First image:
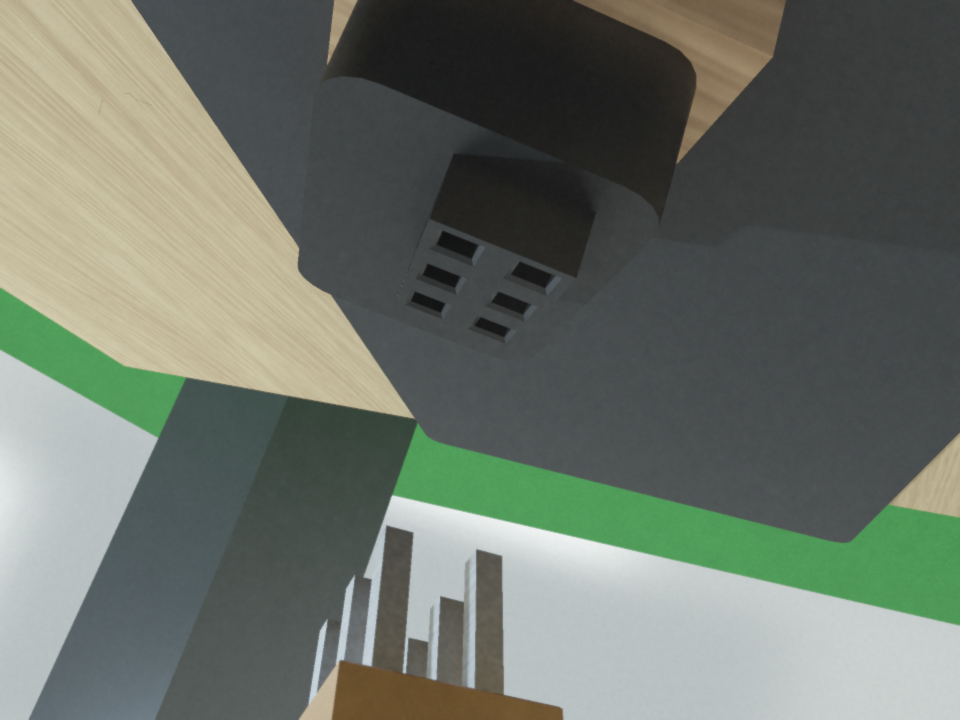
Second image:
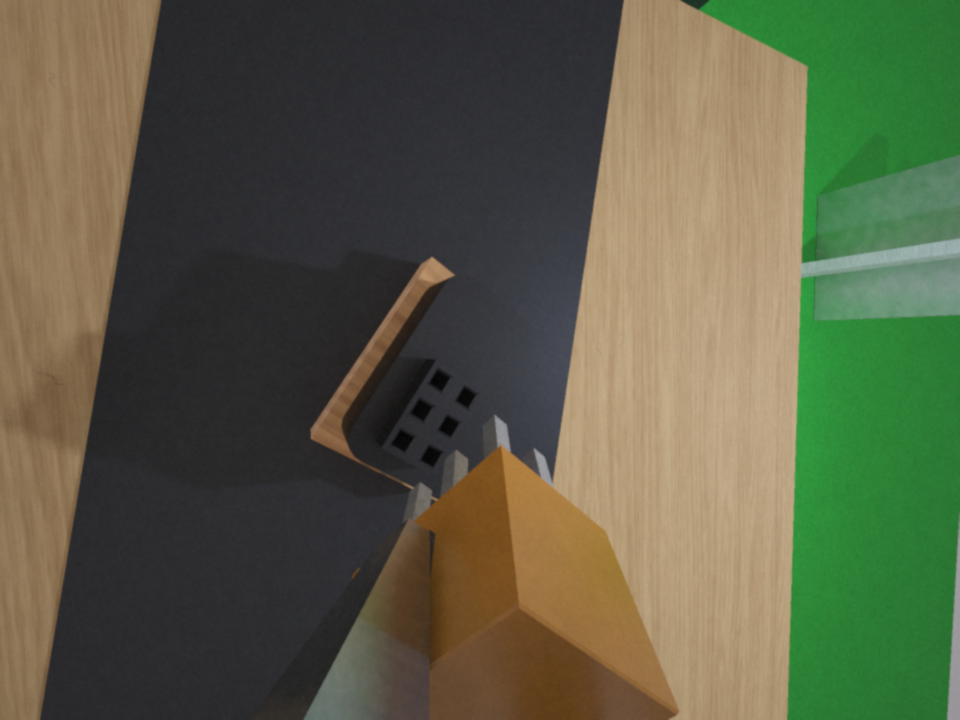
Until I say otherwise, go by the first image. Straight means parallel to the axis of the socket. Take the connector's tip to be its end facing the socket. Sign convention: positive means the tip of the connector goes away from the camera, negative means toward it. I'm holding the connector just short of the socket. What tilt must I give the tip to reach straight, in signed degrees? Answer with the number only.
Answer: -28
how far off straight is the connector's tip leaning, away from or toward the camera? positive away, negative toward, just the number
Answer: +28°
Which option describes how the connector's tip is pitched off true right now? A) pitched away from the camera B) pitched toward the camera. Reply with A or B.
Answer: A
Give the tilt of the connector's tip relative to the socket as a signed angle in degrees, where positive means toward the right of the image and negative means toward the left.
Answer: -12°
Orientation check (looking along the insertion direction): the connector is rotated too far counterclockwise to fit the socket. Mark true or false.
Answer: False
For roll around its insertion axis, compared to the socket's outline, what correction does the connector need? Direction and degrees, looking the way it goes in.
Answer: Counterclockwise 6°
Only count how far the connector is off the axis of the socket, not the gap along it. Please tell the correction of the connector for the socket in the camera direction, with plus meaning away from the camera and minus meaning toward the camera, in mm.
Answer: +6 mm
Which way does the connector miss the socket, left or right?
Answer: right
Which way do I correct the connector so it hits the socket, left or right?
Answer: left
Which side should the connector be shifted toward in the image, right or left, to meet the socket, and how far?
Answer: Left, 4 mm
